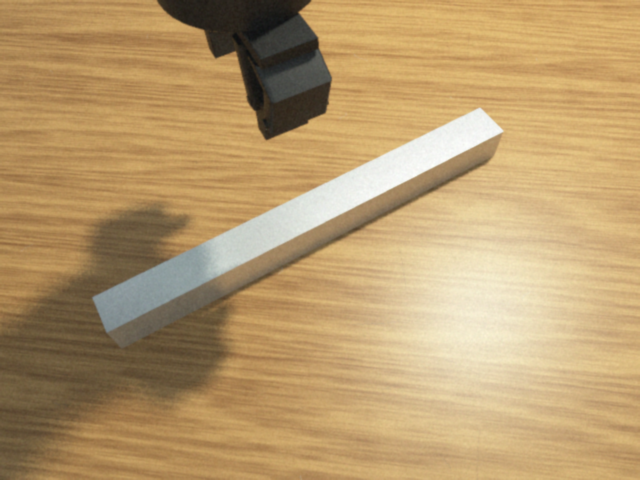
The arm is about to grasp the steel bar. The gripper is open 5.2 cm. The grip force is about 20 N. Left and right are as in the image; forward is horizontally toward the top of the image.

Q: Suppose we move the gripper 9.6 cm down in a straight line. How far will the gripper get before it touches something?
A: About 8.7 cm
